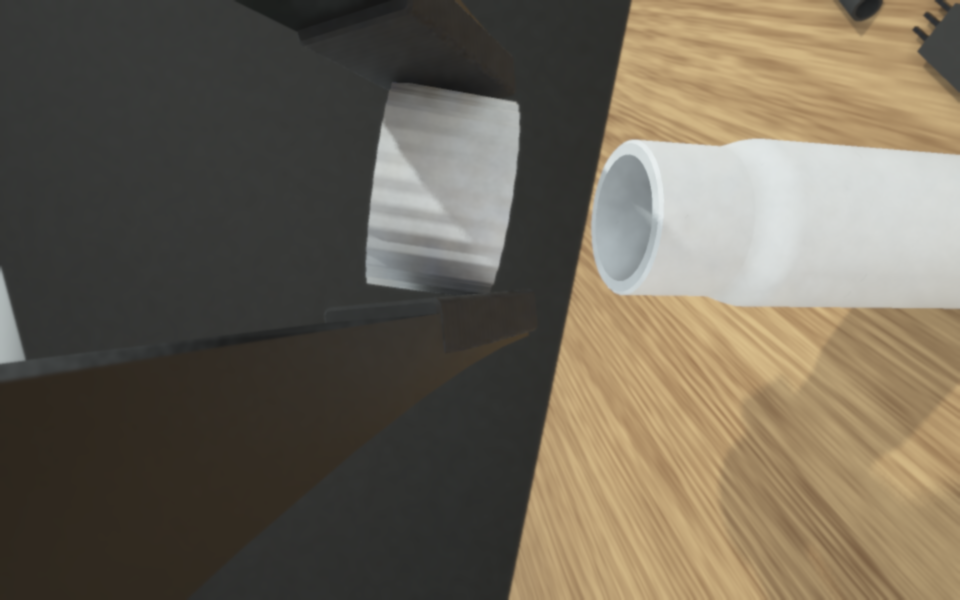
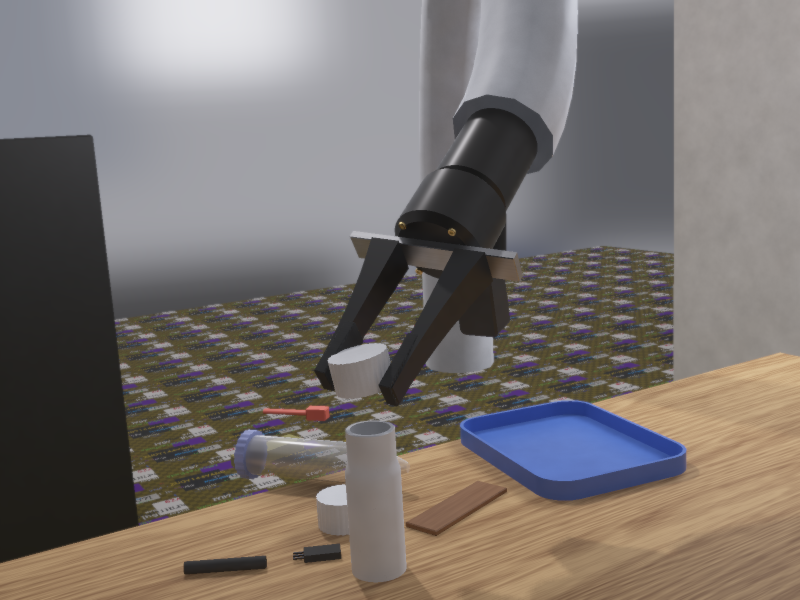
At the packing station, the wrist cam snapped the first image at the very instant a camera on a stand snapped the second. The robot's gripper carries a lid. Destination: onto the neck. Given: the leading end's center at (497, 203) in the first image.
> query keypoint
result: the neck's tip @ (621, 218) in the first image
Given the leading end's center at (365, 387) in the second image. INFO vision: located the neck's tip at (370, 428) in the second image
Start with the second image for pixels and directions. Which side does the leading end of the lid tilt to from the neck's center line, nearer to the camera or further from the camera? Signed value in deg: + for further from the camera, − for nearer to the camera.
1
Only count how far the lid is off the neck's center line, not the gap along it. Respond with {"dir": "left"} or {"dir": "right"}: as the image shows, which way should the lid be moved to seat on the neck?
{"dir": "right"}
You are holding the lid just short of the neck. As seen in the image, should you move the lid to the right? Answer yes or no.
Yes
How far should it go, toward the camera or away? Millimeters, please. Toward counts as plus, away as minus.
+1.3 mm
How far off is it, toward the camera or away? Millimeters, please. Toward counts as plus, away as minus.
-1.3 mm
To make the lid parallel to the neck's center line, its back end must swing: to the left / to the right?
Right
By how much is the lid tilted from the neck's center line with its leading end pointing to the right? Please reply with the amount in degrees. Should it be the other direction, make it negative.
10
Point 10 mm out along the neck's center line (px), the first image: (569, 216)
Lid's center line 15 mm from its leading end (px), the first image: (411, 189)
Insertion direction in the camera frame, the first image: [0.97, 0.01, 0.22]
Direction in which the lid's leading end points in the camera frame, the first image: [0.98, 0.14, 0.11]
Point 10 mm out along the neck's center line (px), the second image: (368, 410)
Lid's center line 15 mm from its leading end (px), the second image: (359, 362)
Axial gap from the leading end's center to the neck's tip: 23.4 mm
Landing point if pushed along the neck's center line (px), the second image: (368, 427)
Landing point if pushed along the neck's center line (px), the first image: (622, 209)
